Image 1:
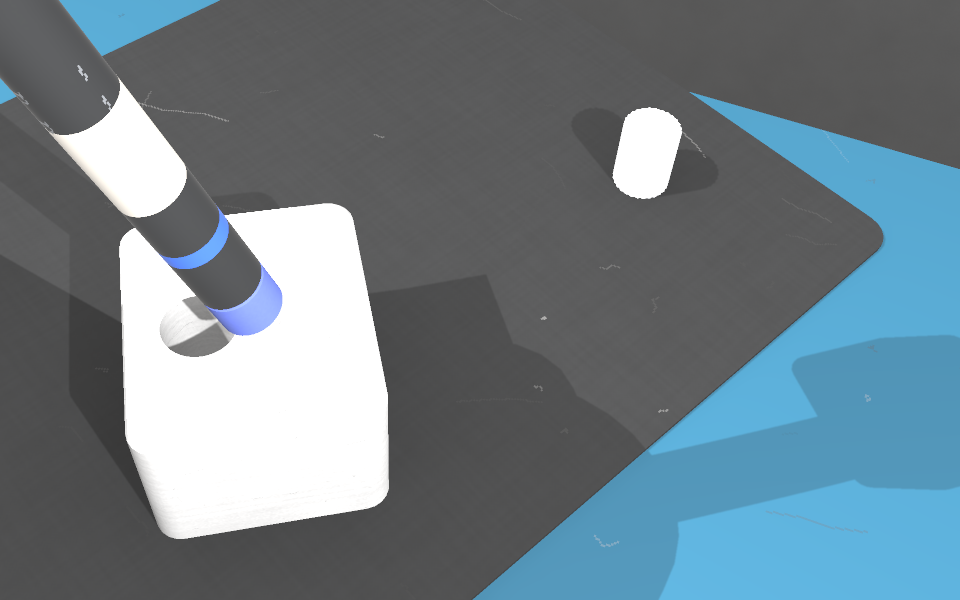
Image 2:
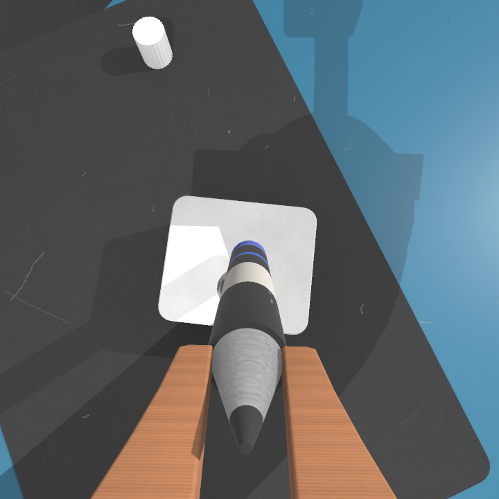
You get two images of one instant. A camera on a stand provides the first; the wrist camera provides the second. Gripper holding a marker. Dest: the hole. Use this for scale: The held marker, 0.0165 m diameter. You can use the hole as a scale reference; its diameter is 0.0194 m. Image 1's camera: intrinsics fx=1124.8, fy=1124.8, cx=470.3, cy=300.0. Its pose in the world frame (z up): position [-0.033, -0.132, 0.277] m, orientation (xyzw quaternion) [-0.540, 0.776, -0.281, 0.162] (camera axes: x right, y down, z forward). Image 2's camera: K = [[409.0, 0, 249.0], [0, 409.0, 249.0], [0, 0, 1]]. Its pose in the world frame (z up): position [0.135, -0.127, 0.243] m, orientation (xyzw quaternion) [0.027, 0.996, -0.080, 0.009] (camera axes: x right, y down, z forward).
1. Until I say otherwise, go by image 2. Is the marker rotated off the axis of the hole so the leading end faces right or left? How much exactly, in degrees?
Left, 1 degree

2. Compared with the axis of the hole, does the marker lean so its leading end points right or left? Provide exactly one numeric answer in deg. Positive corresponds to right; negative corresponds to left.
-1

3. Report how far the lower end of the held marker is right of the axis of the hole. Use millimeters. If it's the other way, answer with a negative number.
5.9

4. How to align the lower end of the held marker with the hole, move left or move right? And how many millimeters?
Left, 5.9 mm

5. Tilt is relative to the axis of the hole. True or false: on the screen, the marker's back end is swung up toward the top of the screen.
False

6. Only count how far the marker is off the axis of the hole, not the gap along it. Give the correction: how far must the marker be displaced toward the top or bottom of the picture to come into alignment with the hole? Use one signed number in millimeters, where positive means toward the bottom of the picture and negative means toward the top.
+13.6 mm

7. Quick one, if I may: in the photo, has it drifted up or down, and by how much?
Up, 13.6 mm
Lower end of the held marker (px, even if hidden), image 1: (253, 308)
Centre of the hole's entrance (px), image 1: (198, 325)
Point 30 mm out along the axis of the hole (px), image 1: (180, 248)
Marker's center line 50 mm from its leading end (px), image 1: (155, 191)
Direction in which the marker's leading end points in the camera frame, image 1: [0.25, 0.50, 0.83]
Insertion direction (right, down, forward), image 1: [-0.05, 0.61, 0.79]
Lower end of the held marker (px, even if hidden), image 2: (248, 257)
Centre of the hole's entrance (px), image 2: (237, 288)
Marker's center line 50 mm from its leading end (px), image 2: (248, 284)
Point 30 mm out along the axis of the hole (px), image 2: (233, 283)
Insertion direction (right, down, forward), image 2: [0.02, 0.16, 0.99]
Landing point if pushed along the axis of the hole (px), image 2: (249, 260)
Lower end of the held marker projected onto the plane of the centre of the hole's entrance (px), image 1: (256, 331)
